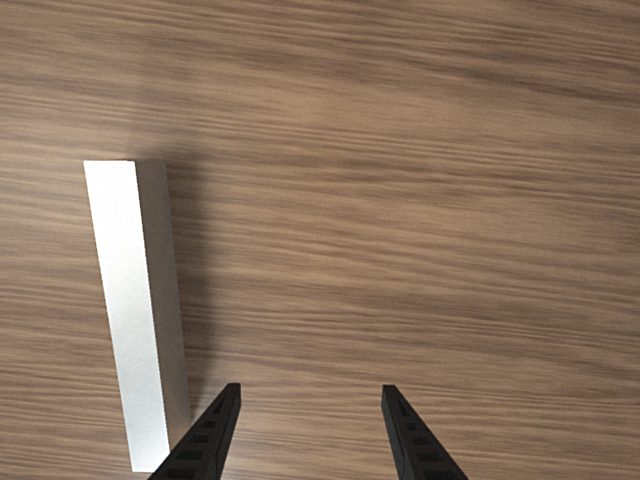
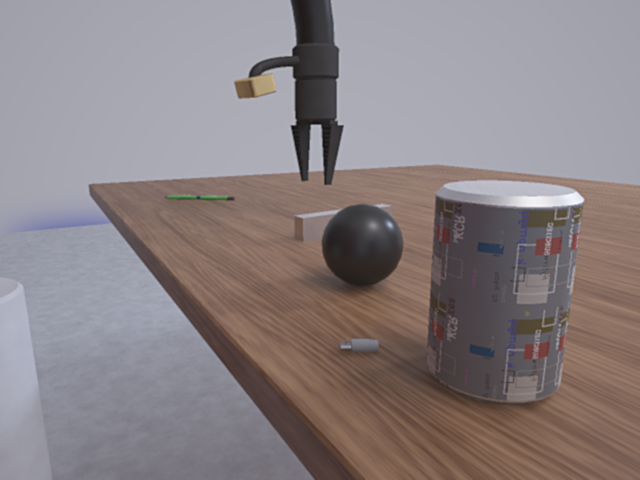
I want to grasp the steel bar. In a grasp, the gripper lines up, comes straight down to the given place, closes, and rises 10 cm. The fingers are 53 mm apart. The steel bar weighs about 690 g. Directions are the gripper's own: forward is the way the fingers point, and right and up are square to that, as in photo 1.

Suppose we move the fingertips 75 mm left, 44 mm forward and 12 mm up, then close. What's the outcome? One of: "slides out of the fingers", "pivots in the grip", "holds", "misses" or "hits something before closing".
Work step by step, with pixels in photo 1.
Open fingertips: (102, 311) and (213, 312)
Their height above the table: 15 mm
Way in: clear.
The fingers overlap it by 15 mm from their tips.
Width at the pads: 19 mm
Once gripped, the pads press on it head-on.
Weight: about 690 g
Center of mass: (148, 319), 4 mm horizontally from the middle of where it's gripped
The pads can hold that.
Answer: holds
